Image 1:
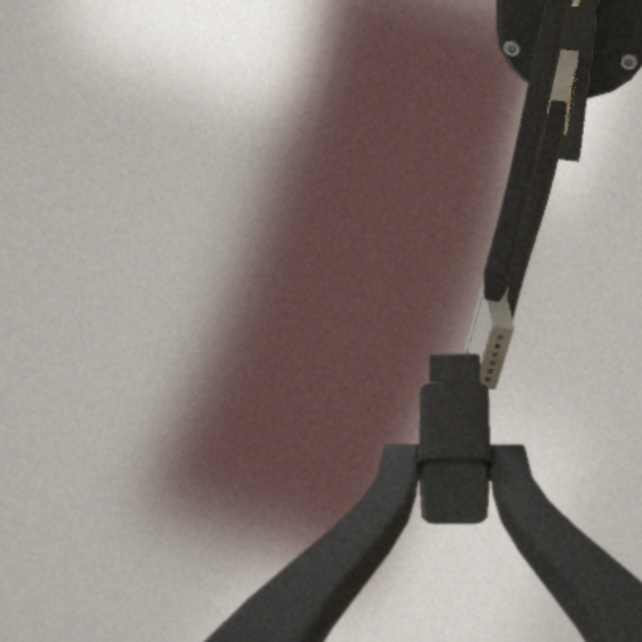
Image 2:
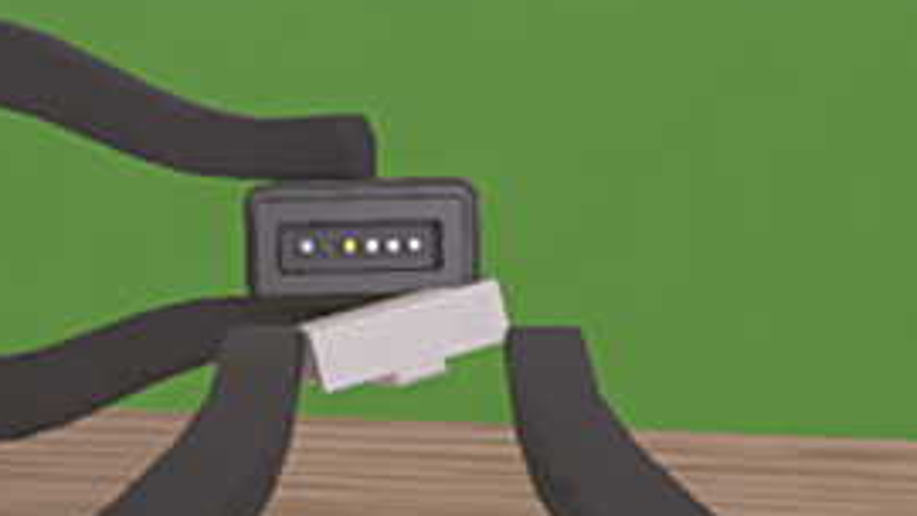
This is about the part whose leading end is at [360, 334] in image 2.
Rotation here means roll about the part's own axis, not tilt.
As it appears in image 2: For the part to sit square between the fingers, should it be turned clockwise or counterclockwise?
Clockwise
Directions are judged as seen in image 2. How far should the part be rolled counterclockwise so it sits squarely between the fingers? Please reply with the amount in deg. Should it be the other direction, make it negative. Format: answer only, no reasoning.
-15
